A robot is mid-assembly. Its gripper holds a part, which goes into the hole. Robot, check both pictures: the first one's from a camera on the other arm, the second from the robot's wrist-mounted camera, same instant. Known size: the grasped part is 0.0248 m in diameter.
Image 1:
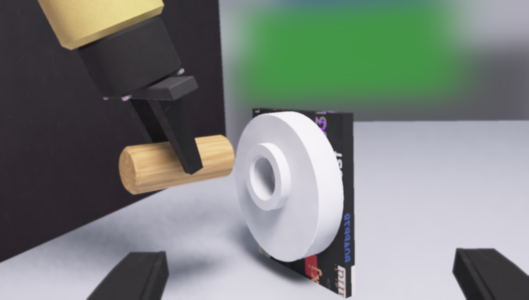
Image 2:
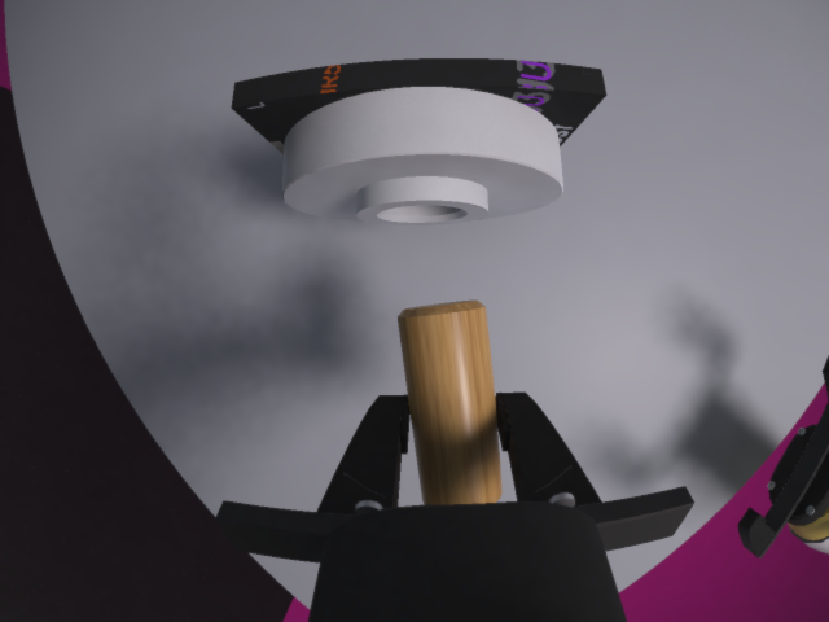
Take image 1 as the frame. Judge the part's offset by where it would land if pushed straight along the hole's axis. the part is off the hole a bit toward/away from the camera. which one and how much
toward, 9 mm

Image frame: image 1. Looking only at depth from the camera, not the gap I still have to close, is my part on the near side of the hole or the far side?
It's on the near side.

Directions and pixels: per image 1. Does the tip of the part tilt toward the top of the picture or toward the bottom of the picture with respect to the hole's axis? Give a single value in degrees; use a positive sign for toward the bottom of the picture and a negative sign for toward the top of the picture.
-1

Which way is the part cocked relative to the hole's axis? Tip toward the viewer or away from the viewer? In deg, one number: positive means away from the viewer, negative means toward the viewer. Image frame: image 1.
6

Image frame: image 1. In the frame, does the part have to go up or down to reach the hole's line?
It has to go down in the frame.

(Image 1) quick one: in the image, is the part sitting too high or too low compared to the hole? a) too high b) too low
a

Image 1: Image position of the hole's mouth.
(262, 177)

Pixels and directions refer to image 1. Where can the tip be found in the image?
(224, 155)

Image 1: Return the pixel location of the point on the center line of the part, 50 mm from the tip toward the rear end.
(146, 168)

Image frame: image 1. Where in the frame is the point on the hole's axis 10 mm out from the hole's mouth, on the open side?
(248, 179)

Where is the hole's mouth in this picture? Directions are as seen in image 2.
(422, 215)

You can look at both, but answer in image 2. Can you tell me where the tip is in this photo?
(440, 304)

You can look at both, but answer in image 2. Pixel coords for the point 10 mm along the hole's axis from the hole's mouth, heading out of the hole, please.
(423, 245)

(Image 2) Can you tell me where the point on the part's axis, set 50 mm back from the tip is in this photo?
(459, 469)

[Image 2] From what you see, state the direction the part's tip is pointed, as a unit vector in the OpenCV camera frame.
[-0.13, -0.99, -0.04]

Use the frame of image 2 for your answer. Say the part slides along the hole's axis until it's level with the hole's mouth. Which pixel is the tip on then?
(437, 202)

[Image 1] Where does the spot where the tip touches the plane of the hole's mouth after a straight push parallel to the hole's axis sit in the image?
(264, 150)
